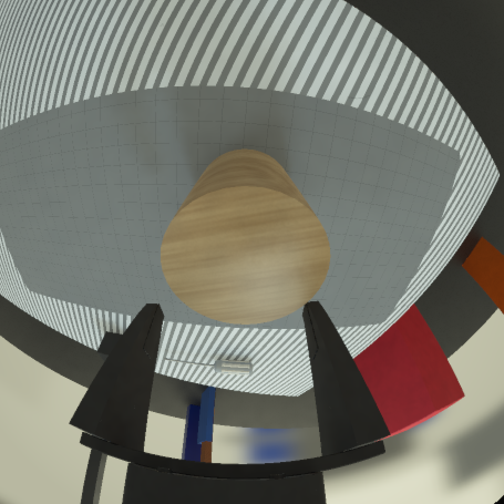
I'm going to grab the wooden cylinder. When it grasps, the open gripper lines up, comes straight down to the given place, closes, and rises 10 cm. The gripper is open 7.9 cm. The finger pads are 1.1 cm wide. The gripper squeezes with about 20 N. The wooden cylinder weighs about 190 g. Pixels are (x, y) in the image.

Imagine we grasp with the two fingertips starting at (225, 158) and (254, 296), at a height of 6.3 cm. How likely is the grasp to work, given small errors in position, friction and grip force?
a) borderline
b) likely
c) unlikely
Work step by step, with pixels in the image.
Way in: clear.
The fingers overlap it by 2.5 cm from their tips.
Width at the pads: 6.7 cm
Once gripped, the pads press on it head-on.
Weight: about 190 g
Center of mass: (245, 221), 0.2 cm horizontally from the middle of where it's gripped
The pads can hold that.
Answer: b
